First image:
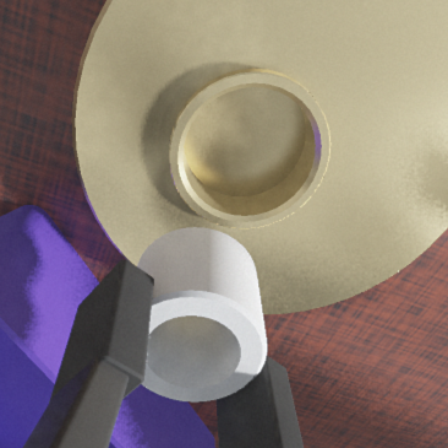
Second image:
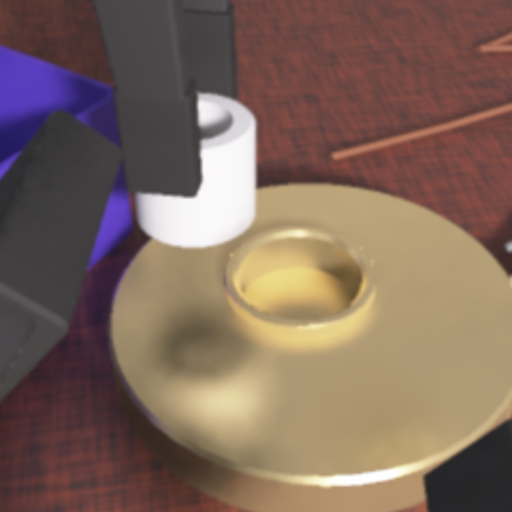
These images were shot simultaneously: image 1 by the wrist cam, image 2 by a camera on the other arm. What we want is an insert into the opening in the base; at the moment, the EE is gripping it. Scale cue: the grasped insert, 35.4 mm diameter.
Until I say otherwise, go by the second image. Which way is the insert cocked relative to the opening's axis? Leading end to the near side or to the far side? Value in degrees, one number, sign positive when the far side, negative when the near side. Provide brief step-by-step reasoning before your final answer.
If it were straight, the insert would be seen about 52° from end-on
It's seen about 55° from end-on
Its tail end leans 55 - 52 = 3° to the far side, so its leading end points to the near side
Answer: -3
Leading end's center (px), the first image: [196, 281]
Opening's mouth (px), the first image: [249, 158]
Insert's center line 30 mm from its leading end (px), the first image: [192, 351]
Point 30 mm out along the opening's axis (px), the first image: [262, 203]
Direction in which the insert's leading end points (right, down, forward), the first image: [0.04, -0.56, 0.83]
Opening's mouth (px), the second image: [300, 272]
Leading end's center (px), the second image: [196, 211]
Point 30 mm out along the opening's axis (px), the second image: [302, 198]
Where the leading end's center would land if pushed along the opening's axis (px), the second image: [200, 273]
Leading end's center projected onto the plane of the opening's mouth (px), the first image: [194, 237]
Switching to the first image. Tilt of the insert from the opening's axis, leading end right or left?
Right
